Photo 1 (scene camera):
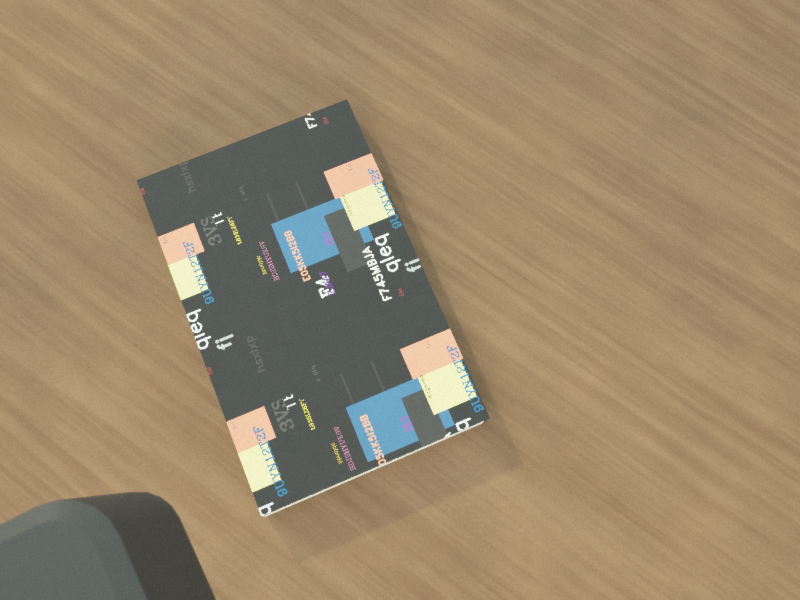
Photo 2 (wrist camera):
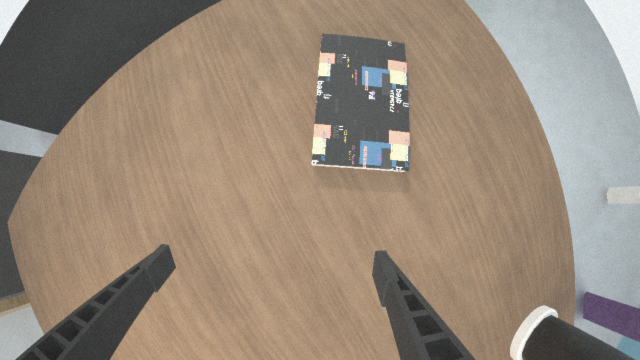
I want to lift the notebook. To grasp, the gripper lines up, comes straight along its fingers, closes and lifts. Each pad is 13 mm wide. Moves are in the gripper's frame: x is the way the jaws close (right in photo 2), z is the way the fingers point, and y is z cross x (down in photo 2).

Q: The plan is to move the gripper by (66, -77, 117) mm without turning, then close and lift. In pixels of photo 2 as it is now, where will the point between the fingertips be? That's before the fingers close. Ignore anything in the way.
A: (363, 103)

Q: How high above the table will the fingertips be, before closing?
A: 10 mm

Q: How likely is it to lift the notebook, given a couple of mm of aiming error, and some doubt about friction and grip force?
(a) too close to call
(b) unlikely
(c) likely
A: c
